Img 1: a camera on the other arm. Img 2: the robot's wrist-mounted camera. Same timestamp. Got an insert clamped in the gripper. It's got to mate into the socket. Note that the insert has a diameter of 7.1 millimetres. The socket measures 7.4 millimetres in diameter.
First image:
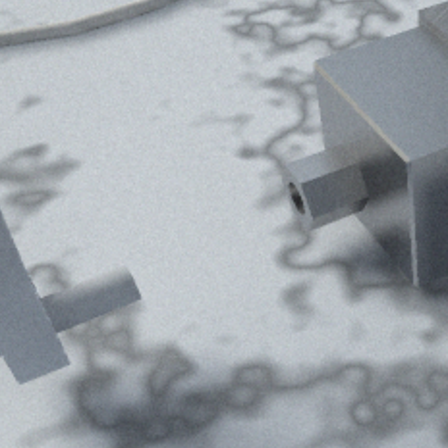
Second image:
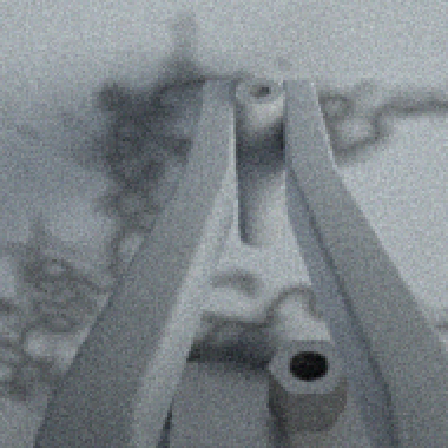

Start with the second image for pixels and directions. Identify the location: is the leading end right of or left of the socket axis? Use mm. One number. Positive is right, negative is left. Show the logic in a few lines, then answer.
Leading end at (261, 233), socket at (308, 366)
Gap along the axis ≈ 37.7 mm
Pushed straight in, it lands at (263, 376)
Its miss has a component of 44.8 px left
Scale that way ≈ 5.52 px/mm
Offset = 44.8 / 5.52 = 8.1 mm
=> -8.1
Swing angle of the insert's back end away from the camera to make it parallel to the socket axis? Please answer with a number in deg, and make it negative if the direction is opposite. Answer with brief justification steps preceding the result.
If it were straight, the insert would be seen about 46° from end-on
It's seen about 46° from end-on
Its back end leans 46 - 46 = 0°
=> 0
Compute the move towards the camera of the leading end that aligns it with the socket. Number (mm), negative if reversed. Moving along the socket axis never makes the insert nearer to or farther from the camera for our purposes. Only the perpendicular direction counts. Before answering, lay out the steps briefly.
The second image: leading end at (261, 233), socket at (308, 366)
The first image: leading end at (133, 282), socket at (296, 198)
Let g be the gap along the axis, d the offset away from the second image's camera, and s the offset to the right in the second image
s ≈ -8.1 mm
In the second image it looks 20.9 mm out along the axis: 0.61 g + 0.79 d + 0.03 s = 20.9
In the first image it looks 34.5 mm out along the axis: 0.97 g + 0.17 d + 0.19 s = 34.5
Solving: g = 37.5 mm, d = -2.2 mm
=> -2.2
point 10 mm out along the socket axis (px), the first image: (253, 215)
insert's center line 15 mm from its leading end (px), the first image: (54, 313)
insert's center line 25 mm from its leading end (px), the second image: (259, 106)
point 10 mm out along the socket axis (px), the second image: (309, 332)
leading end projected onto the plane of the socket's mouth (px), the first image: (312, 212)
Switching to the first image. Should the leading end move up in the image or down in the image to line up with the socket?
up
